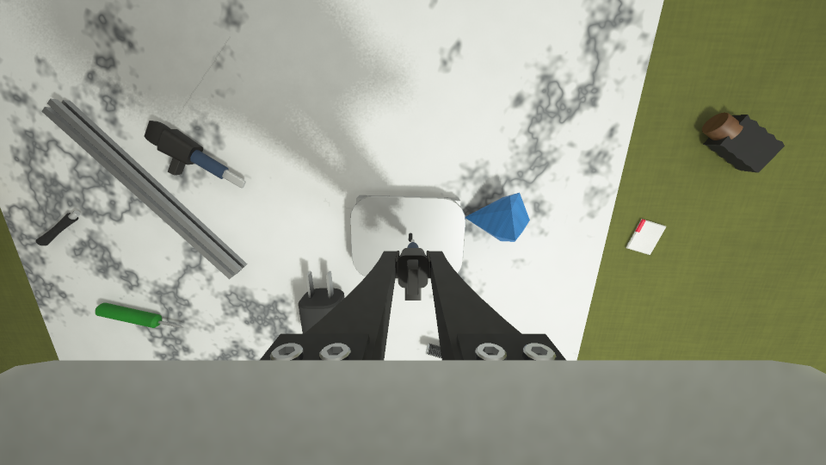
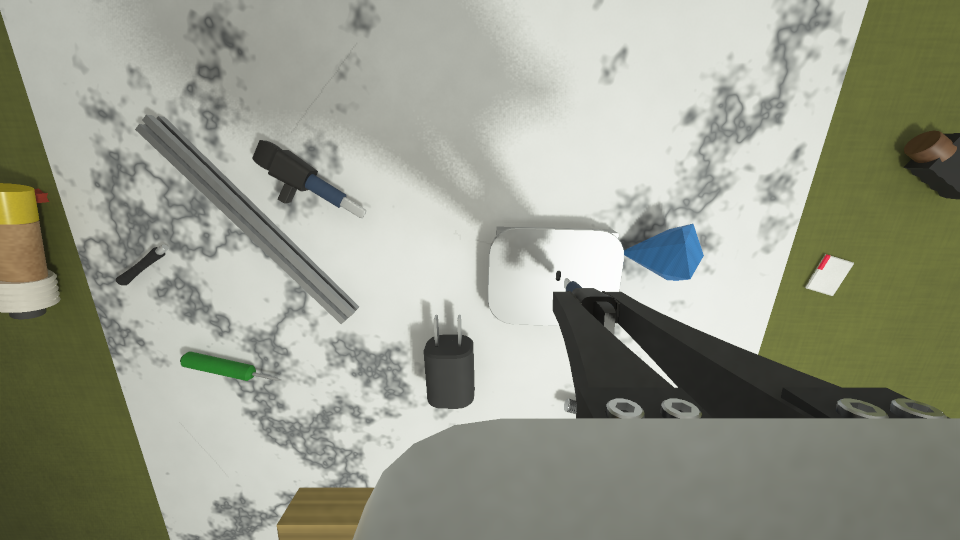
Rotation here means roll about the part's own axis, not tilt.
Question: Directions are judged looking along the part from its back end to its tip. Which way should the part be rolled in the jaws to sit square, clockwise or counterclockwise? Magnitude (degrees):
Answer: 0°
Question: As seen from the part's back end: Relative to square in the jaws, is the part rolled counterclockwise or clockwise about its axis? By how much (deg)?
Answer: 0°
